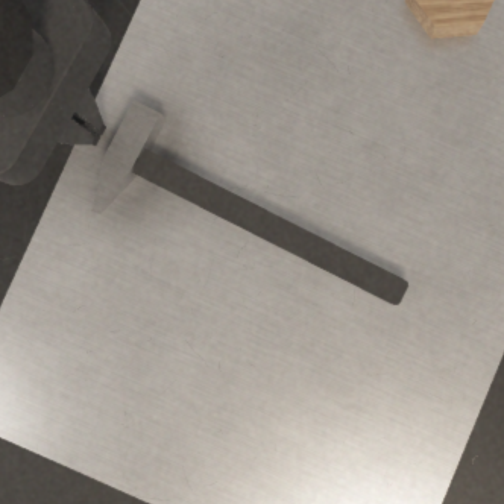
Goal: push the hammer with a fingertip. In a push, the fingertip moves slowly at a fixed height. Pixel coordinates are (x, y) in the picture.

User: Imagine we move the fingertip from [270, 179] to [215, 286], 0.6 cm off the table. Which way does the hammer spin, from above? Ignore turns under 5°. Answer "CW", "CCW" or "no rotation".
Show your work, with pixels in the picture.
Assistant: In the picture, it goes mostly down.
The center of mass is at [149, 162].
The push's line passes right of the center of mass.
Pushing down, right of the center of mass, turns it clockwise.
Answer: CW
